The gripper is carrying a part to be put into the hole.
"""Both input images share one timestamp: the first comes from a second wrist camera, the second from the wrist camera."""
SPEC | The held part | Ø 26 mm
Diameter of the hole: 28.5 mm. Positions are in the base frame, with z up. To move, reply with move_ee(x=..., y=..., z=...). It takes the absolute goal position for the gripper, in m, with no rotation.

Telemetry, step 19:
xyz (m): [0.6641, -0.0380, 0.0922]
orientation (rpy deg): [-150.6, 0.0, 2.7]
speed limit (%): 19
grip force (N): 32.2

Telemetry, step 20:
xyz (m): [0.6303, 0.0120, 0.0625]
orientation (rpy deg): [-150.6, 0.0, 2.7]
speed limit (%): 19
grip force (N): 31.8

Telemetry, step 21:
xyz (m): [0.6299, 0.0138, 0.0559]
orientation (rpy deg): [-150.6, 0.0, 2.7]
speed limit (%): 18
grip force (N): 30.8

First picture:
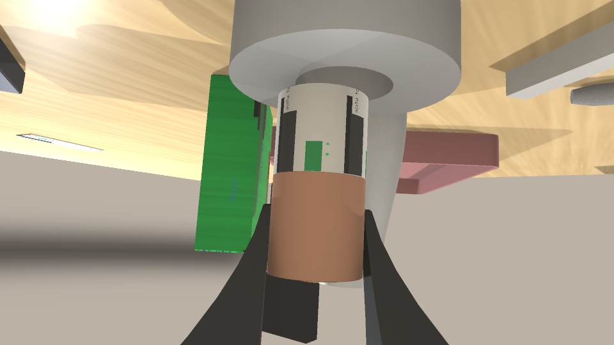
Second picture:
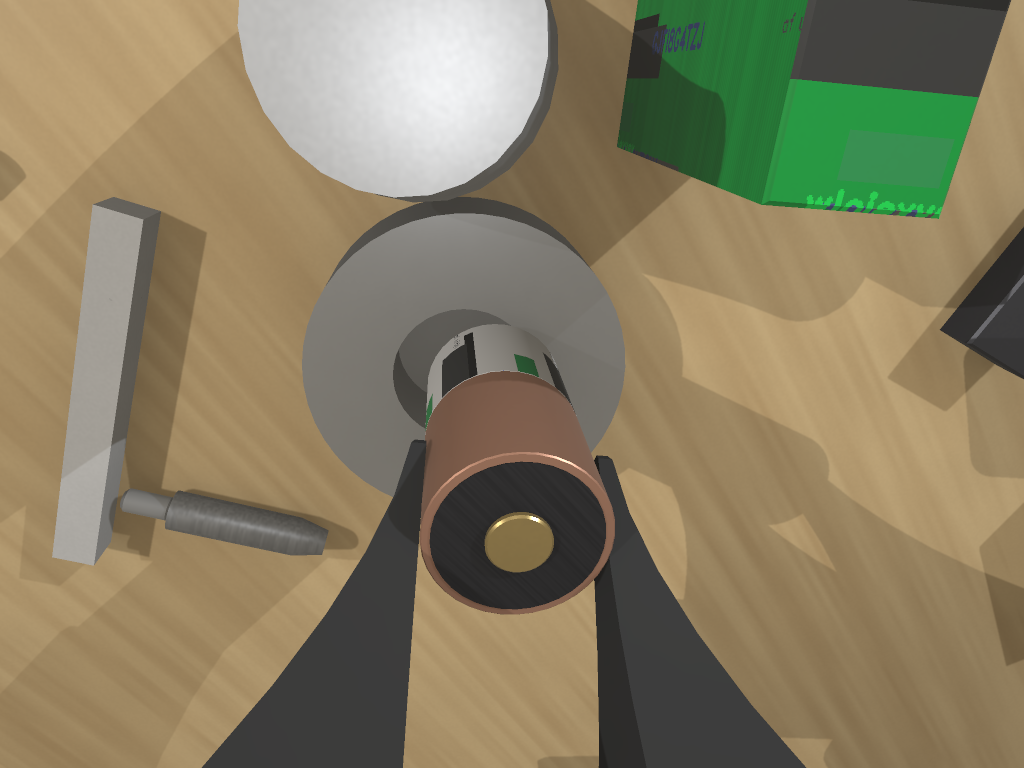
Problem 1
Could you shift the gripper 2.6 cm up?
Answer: move_ee(x=0.6299, y=0.0138, z=0.0819)
